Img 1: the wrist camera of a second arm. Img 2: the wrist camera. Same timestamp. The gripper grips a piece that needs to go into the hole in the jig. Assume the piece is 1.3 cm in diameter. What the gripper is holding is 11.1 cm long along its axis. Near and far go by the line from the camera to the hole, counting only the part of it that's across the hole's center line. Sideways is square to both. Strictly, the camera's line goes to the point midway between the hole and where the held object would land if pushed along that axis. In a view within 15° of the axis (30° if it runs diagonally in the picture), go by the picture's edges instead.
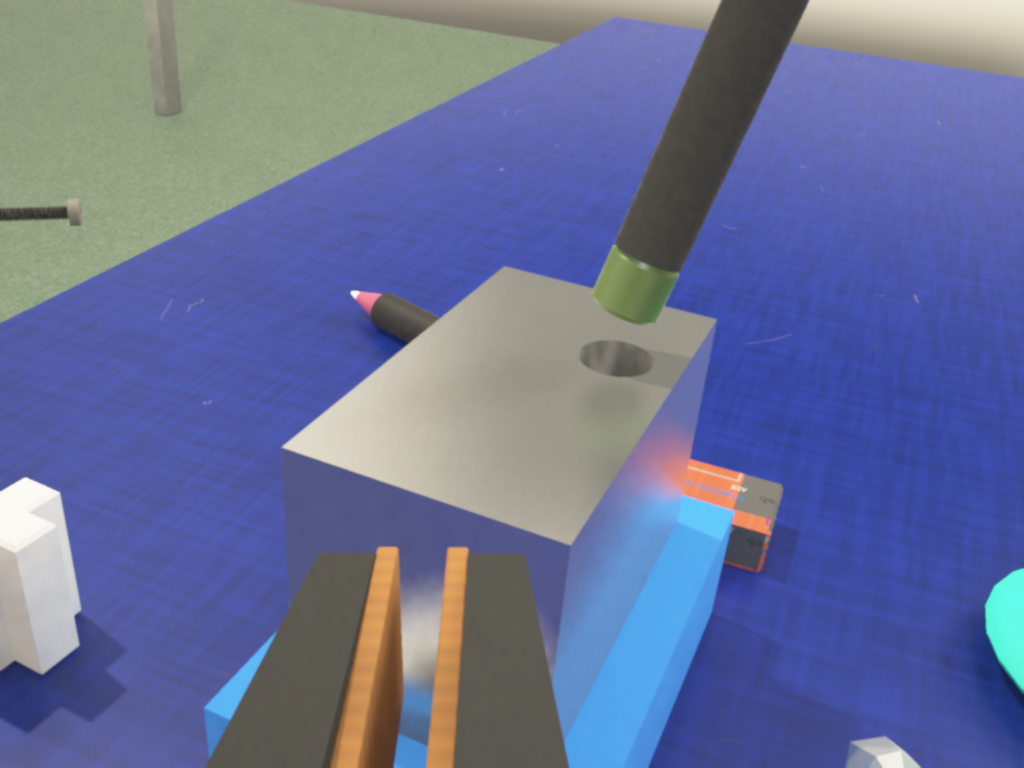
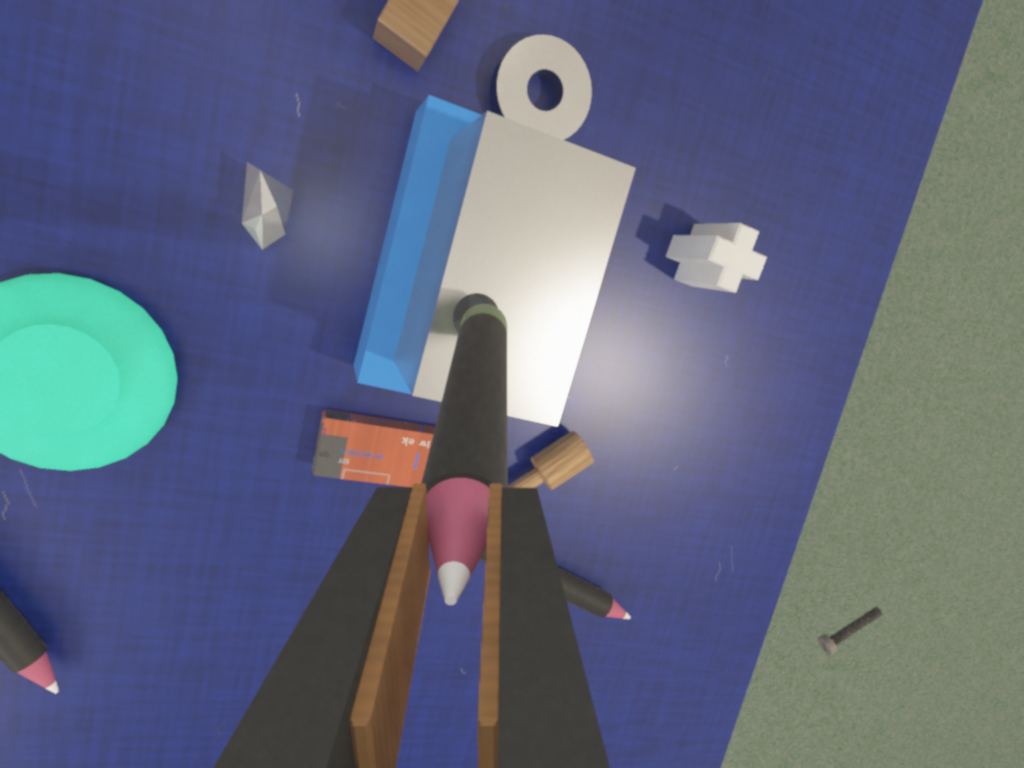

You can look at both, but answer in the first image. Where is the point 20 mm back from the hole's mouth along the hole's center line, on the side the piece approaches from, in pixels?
[630, 259]
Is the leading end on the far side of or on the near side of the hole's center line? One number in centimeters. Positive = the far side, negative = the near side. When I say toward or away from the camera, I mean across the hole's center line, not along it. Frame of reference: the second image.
0.06
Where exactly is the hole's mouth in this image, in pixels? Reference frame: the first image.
[616, 358]
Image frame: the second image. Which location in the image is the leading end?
[484, 325]
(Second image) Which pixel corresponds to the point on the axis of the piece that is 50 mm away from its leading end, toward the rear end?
[475, 394]
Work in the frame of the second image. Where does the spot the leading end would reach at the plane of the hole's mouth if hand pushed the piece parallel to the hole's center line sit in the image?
[476, 320]
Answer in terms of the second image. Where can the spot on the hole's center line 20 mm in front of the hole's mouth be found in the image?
[493, 326]
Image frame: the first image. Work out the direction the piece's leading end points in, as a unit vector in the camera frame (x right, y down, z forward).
[-0.36, 0.85, 0.38]
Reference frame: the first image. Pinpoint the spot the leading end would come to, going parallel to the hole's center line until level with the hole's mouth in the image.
[616, 355]
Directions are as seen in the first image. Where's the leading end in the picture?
[622, 310]
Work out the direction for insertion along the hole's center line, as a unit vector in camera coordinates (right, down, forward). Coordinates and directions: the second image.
[-0.29, -0.23, 0.93]
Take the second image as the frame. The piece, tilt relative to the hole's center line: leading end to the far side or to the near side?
Far side
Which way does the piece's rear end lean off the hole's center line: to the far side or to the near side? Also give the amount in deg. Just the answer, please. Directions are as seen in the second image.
Near side, 10°
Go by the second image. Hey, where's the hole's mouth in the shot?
[476, 317]
